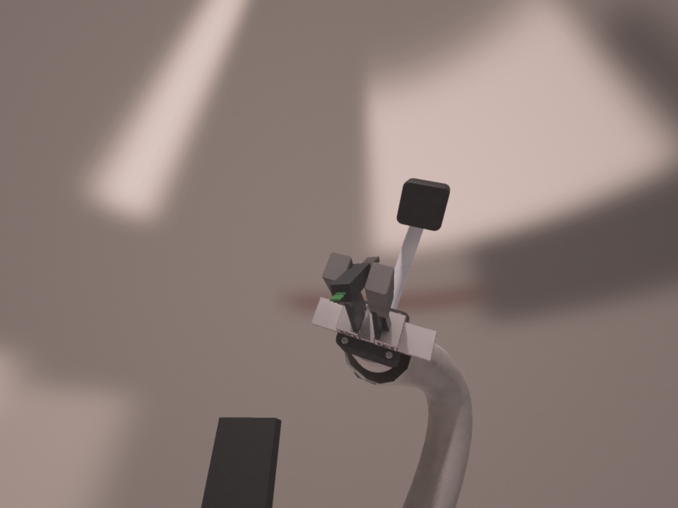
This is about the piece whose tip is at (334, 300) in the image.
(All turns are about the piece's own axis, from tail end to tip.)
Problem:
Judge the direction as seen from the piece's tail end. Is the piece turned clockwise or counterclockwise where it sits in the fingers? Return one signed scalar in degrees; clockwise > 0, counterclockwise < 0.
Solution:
20
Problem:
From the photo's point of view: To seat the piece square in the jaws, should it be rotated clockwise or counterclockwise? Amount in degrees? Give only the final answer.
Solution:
Clockwise, 20 degrees
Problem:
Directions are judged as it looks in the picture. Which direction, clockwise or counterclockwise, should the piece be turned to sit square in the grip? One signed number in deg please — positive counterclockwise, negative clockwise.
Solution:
-20
